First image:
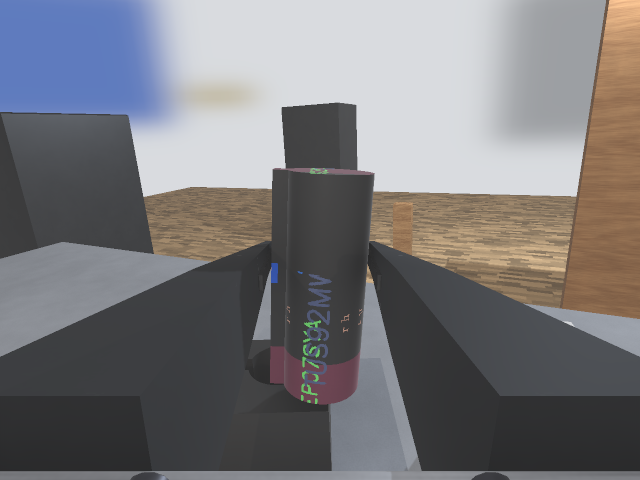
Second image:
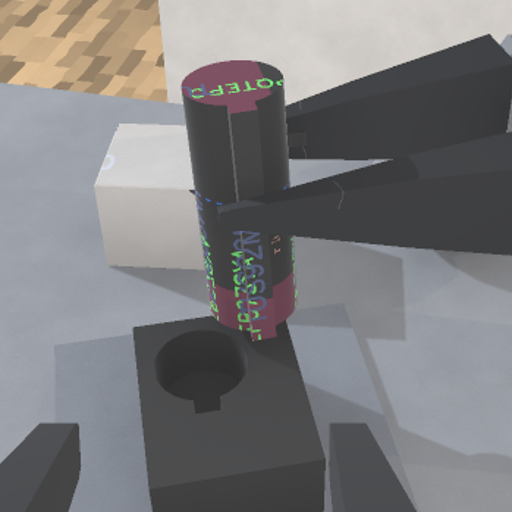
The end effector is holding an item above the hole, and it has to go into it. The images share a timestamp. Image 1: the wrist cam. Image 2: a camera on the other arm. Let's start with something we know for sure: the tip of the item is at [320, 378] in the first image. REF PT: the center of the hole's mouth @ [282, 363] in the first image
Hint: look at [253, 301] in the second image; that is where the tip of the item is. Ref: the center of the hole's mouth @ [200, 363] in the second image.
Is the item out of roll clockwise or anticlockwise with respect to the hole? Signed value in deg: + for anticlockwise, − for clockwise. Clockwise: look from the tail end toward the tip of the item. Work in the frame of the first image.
1
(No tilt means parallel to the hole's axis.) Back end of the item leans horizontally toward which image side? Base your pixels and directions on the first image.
Right
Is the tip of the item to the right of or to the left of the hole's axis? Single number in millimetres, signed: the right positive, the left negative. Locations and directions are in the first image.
17
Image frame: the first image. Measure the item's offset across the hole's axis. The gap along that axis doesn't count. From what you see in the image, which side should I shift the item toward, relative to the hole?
The left
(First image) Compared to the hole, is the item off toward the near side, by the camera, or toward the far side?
Toward the near side, 24 mm.
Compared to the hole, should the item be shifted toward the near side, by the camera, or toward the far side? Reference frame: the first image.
Toward the far side, 24 mm.
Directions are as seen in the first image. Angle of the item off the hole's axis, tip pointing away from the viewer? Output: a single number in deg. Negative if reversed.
-1
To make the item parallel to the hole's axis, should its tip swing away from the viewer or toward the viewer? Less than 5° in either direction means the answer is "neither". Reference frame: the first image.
neither
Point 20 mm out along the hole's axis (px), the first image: [278, 326]
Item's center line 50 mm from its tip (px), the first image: [326, 265]
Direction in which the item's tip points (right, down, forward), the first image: [-0.04, 0.97, 0.25]
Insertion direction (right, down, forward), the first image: [0.05, 0.96, 0.28]
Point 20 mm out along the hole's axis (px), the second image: [196, 322]
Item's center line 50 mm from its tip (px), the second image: [242, 181]
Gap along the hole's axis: 7 mm
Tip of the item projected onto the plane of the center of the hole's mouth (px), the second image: [254, 315]
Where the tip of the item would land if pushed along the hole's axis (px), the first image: [321, 392]
